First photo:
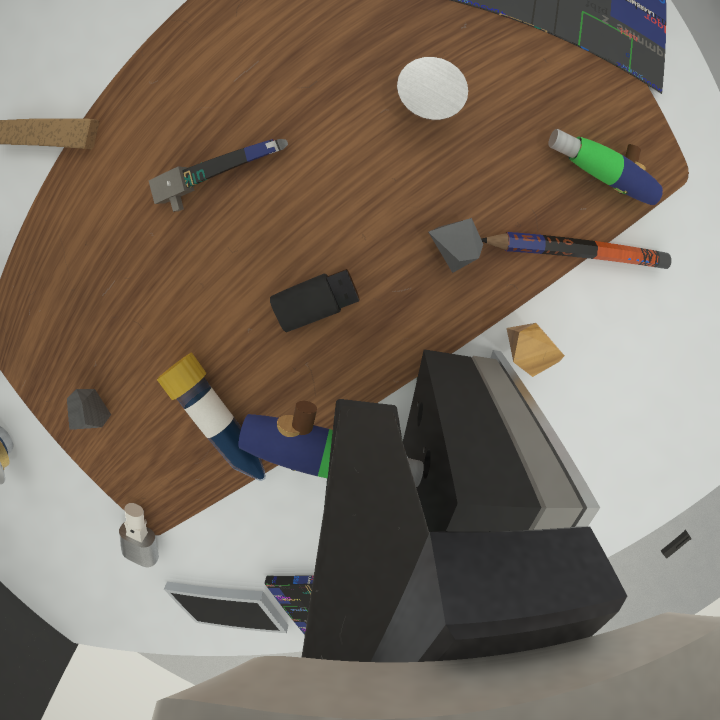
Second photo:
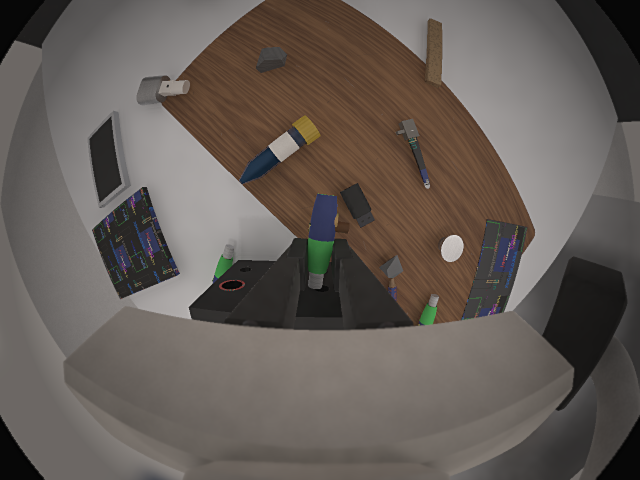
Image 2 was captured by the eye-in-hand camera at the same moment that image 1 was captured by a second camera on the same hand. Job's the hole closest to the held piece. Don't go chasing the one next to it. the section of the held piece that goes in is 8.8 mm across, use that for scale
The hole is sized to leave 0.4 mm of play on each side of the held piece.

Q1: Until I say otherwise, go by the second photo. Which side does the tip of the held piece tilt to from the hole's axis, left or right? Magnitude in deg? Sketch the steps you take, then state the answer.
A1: Tip at (314, 286)
50 mm back along its center line: (325, 206)
If it were straight, that would be at (315, 205)
The difference has a component of 10.1 px right
At about 1.74 px/mm, that's 10.1 / 1.74 = 5.8 mm
Its back end leans asin(5.8 / 50) = 7° that way, so its tip points left
Final answer: left, 7 deg
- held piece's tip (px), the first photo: (419, 474)
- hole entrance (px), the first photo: (426, 464)
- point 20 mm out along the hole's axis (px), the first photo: (363, 456)
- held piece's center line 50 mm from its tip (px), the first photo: (264, 437)
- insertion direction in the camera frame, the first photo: [0.99, 0.15, 0.00]
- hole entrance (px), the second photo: (322, 288)
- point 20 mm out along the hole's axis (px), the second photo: (322, 258)
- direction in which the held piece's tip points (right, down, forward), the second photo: [-0.13, 0.97, 0.23]
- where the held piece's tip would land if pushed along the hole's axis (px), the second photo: (314, 288)
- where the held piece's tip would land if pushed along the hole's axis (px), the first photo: (423, 474)
